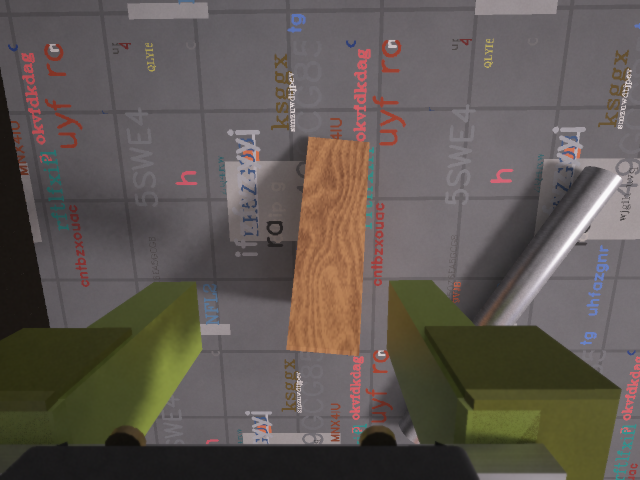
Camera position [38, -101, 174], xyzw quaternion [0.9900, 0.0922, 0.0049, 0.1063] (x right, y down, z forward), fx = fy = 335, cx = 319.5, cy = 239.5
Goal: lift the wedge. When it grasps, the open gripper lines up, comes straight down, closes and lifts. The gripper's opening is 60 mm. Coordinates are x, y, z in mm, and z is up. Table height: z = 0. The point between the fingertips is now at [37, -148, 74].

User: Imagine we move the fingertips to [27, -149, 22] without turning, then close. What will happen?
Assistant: A finger hits the wedge on the way in.

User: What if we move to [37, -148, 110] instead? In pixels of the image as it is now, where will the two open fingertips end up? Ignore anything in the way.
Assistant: [142, 384] and [417, 383]

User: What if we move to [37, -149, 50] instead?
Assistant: [222, 290] and [374, 289]

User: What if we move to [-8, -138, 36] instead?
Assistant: [131, 236] and [272, 235]

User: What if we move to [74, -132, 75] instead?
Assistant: [323, 291] and [515, 289]

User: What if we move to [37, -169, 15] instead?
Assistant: [237, 302] and [356, 301]

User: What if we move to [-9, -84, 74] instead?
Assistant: [61, 74] and [277, 71]

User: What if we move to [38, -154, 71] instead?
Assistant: [204, 329] and [383, 328]

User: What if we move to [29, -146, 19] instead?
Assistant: [226, 259] and [350, 258]
